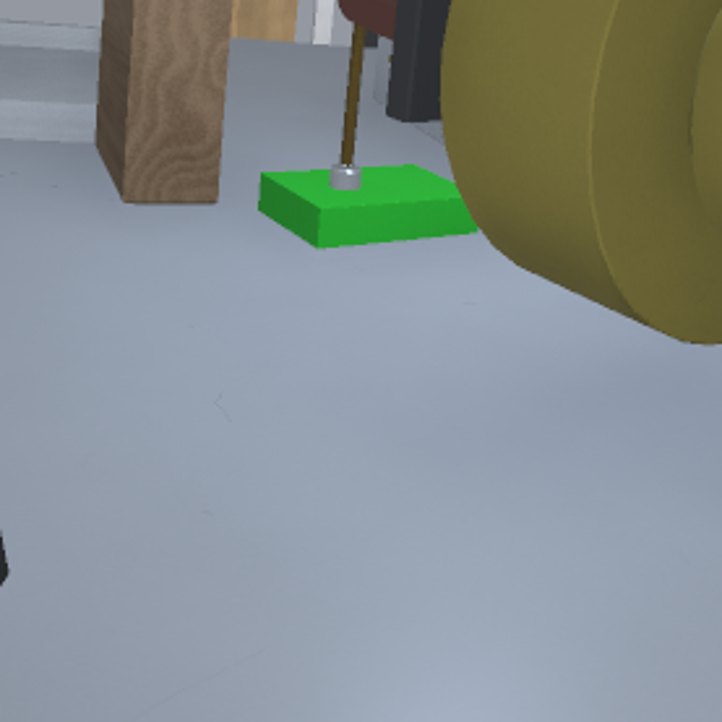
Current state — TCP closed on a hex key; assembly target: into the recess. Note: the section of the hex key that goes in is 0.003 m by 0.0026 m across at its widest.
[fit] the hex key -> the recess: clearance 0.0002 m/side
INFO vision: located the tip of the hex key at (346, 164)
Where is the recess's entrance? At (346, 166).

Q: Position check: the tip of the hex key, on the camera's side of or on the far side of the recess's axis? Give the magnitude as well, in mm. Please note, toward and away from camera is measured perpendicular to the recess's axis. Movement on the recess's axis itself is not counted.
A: Unclear from this view: somewhere between 7 mm to the camera's side and 3 mm to the far side. I'd look again from closer, or from another side.
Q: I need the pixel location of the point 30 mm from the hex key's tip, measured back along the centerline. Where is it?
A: (358, 36)
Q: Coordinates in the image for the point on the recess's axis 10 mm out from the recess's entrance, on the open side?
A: (350, 124)
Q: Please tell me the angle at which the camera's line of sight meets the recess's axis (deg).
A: 76 degrees
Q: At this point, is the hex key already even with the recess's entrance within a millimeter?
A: yes
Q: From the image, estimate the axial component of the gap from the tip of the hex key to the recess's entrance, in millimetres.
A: 0 mm
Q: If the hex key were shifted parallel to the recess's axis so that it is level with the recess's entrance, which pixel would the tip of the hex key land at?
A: (346, 166)
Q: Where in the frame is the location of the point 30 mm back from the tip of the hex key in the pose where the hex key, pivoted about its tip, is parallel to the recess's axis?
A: (358, 36)
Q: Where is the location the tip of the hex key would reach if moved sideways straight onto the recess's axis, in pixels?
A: (346, 164)
